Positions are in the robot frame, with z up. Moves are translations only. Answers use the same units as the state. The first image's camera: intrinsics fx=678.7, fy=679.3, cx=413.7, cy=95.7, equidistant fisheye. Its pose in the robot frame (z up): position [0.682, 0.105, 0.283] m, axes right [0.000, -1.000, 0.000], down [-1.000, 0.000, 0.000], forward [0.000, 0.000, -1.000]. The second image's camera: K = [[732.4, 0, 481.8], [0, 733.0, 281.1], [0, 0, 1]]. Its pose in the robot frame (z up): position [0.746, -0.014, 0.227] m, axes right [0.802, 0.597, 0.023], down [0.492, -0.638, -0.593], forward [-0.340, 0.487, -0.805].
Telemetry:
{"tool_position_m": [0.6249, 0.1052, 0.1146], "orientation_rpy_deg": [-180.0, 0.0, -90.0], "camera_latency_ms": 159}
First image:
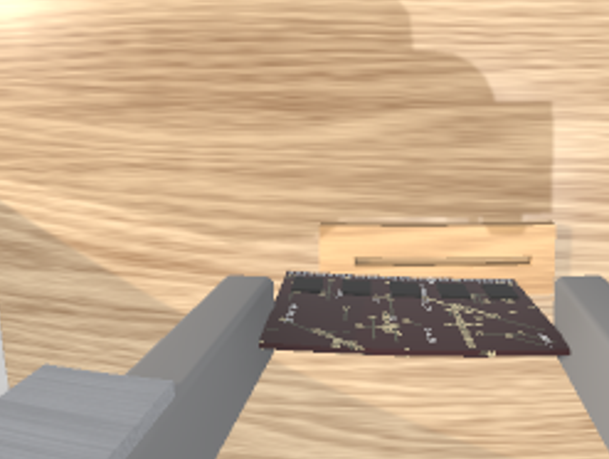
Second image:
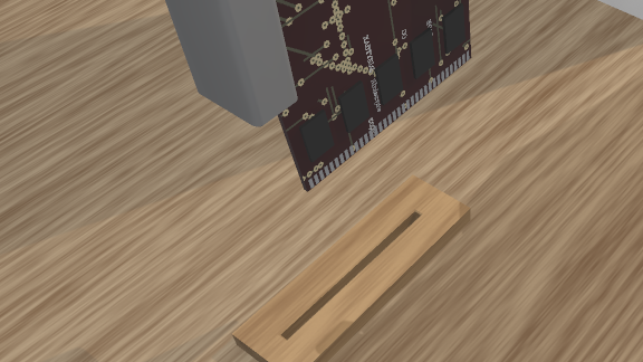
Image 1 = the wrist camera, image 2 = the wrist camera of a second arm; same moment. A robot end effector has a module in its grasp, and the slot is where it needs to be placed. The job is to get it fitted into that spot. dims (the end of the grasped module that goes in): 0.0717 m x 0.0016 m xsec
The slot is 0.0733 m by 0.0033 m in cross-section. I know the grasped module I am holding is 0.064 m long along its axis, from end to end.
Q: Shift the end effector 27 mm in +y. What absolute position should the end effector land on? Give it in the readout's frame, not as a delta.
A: [0.6249, 0.1322, 0.1146]
